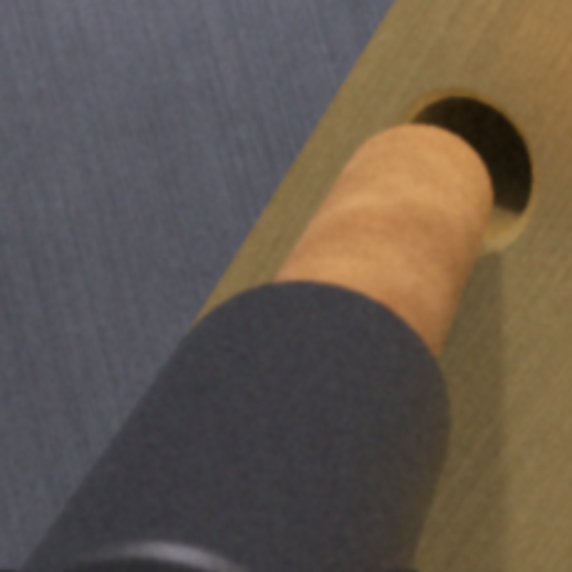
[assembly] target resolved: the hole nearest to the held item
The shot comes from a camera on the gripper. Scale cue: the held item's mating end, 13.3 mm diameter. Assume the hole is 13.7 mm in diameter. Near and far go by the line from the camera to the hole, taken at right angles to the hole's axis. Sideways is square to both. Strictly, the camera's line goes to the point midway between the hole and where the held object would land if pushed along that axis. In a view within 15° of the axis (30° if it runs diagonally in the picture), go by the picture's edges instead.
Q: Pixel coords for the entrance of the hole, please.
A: (460, 172)

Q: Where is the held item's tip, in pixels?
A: (419, 193)

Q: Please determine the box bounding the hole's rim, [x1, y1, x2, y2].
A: [394, 99, 527, 244]

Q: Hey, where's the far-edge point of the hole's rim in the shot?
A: (404, 203)

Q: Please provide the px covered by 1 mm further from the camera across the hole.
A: 9.4

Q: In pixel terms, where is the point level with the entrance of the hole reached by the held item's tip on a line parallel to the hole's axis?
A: (460, 170)

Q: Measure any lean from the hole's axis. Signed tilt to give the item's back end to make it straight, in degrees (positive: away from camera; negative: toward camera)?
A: +18°

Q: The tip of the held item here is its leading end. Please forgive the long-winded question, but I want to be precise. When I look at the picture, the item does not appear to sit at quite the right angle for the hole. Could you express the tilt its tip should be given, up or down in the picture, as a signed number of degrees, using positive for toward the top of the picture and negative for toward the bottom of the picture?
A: -10°

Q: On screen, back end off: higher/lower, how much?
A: Lower, 10°
